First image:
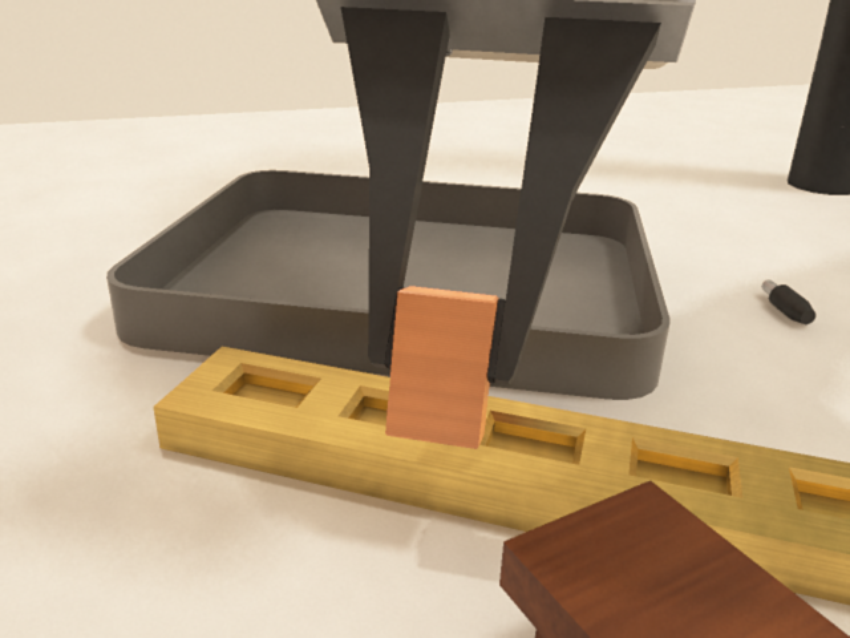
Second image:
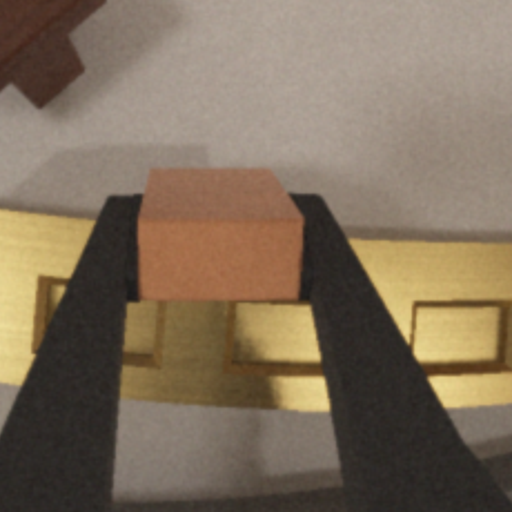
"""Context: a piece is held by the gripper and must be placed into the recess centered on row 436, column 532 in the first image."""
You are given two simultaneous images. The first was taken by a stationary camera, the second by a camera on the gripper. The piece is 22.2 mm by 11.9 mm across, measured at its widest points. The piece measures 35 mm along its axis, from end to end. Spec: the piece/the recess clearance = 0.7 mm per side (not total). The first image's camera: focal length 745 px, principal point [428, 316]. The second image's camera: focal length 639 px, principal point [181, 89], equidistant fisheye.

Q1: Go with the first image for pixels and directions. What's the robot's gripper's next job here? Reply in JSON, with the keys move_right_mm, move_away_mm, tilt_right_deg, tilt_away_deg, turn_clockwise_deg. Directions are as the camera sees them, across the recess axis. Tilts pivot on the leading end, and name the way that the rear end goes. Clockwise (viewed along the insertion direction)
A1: {"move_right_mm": 24.6, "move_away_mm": 23.0, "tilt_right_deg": -2, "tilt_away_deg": -19, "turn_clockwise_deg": 5}
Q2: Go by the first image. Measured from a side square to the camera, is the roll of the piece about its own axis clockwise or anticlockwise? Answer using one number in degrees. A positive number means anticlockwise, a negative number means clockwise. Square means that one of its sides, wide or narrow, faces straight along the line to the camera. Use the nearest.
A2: -8
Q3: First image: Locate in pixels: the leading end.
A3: [435, 436]
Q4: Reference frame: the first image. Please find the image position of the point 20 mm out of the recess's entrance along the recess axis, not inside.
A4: [539, 373]
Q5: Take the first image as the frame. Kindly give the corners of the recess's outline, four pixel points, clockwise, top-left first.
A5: [495, 415], [578, 430], [572, 459], [485, 441]
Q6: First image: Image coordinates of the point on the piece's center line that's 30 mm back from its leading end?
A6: [447, 313]
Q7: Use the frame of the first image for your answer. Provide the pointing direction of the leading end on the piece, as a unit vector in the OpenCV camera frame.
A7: [-0.10, 0.99, 0.14]
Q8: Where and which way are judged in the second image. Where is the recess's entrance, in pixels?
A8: [98, 322]
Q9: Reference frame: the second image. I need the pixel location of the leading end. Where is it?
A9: [209, 198]
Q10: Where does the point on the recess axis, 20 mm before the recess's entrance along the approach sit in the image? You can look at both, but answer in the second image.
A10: [84, 334]
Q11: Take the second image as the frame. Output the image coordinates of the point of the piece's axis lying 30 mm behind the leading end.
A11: [219, 250]
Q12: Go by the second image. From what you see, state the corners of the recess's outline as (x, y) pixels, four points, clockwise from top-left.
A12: [46, 284], [157, 297], [152, 359], [40, 346]
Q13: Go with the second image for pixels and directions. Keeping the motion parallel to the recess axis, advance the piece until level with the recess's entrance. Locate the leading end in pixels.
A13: [207, 203]
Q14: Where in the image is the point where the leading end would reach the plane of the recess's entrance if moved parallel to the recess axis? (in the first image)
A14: [433, 481]
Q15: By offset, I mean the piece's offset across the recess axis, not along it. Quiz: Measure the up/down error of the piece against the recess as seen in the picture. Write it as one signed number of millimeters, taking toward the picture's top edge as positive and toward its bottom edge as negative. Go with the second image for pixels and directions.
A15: +25.1 mm
